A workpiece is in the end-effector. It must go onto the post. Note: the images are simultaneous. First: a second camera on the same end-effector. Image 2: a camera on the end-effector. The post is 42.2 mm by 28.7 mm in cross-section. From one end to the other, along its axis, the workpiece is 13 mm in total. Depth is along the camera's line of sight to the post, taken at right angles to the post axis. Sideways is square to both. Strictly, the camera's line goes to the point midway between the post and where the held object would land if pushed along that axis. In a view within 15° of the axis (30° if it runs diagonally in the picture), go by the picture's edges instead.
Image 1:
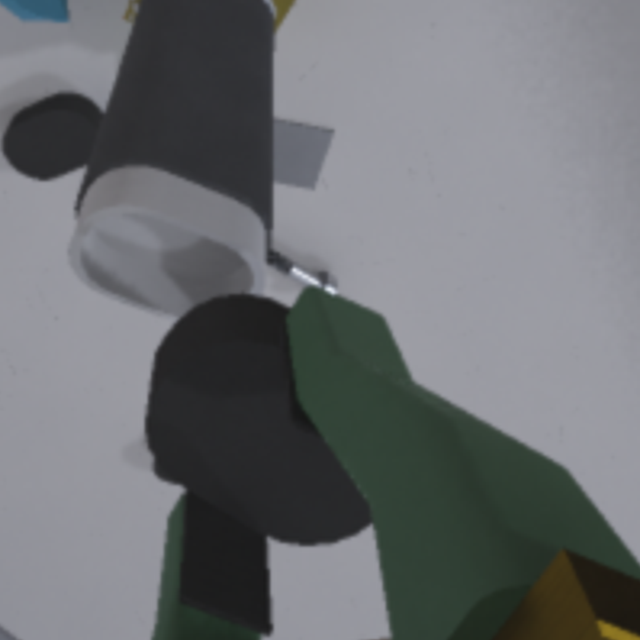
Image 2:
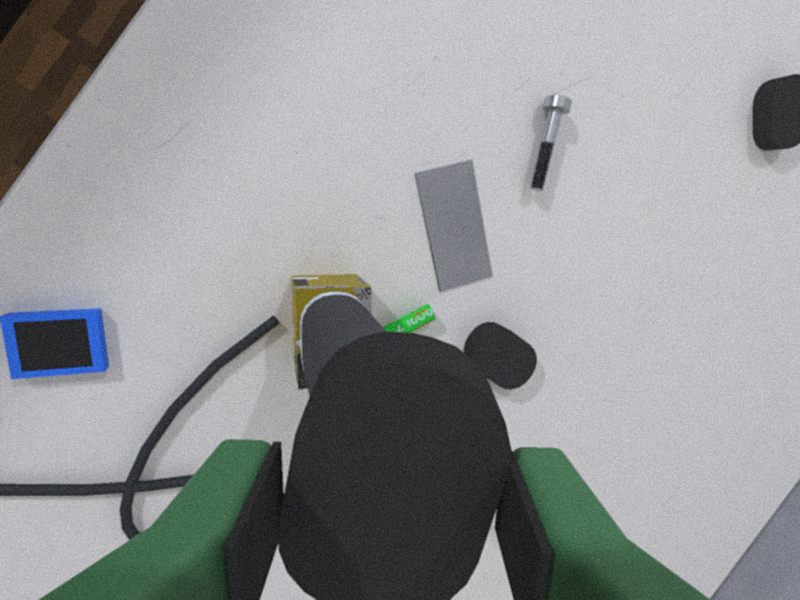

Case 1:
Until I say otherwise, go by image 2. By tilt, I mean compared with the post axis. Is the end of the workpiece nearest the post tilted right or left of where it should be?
right
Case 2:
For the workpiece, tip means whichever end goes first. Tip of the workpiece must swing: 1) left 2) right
1
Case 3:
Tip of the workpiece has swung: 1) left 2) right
2
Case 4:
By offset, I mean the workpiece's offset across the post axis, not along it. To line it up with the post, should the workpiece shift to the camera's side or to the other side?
the other side
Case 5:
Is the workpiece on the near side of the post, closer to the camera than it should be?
Yes
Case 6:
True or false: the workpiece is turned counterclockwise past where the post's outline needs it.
False
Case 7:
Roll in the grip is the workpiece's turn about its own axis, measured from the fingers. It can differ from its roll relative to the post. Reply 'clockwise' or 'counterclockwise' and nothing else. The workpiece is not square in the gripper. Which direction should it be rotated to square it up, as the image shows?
counterclockwise
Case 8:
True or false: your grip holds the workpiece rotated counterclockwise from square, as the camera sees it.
False
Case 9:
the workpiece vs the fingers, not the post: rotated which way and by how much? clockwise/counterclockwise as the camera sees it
clockwise, 11°
